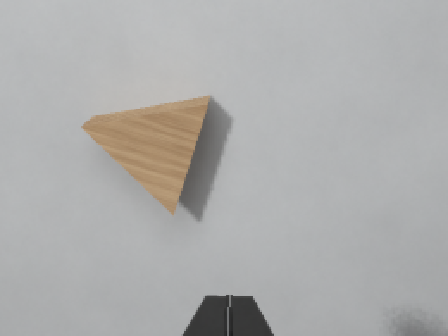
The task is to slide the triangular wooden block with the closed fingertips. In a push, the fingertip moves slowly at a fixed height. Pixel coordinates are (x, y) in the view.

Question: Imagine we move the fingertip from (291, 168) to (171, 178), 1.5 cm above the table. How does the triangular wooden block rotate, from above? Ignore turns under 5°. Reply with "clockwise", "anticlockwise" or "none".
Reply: clockwise
